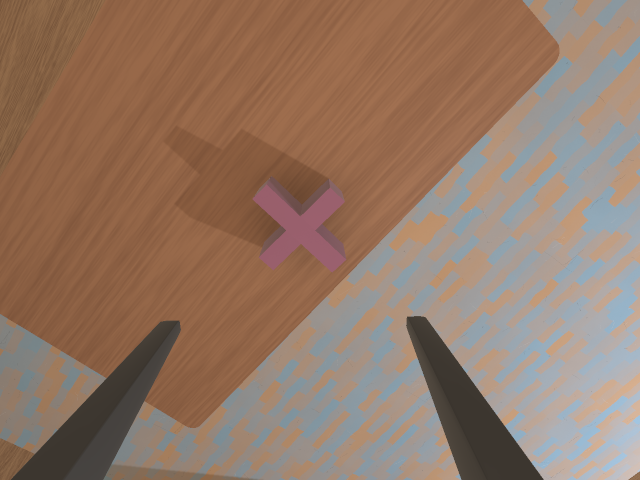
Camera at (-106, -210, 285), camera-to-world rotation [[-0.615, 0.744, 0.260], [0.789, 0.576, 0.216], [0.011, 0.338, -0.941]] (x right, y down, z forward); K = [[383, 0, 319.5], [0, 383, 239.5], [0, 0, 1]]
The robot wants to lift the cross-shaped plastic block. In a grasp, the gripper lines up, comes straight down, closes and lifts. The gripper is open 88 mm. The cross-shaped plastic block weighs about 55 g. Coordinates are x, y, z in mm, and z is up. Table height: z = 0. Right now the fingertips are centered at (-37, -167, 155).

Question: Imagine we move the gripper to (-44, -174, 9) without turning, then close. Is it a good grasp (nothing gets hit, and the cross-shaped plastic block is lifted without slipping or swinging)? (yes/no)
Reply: yes

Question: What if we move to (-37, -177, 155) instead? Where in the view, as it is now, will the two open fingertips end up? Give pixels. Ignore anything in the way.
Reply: (156, 310) and (386, 306)

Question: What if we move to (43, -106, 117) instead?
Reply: (222, 441) and (376, 438)

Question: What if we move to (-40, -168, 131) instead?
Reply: (200, 289) and (397, 286)

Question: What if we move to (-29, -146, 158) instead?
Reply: (214, 369) and (433, 365)

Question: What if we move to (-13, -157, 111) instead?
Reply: (200, 320) and (369, 317)

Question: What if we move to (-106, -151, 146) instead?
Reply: (320, 207) and (554, 204)

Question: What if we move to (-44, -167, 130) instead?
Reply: (207, 283) and (404, 279)
